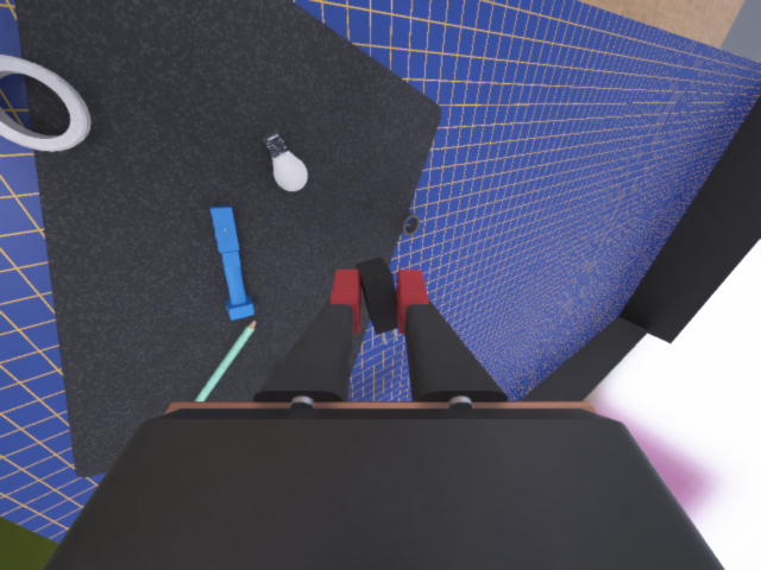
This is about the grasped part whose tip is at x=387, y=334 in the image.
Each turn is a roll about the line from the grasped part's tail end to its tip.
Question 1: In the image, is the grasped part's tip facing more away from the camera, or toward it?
Away

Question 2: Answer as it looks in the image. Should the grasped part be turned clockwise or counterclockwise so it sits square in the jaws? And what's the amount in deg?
13.5° clockwise

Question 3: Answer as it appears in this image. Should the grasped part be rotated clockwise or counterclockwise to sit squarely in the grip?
Clockwise

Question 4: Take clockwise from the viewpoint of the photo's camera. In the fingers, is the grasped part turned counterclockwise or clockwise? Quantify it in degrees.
13.5° counterclockwise
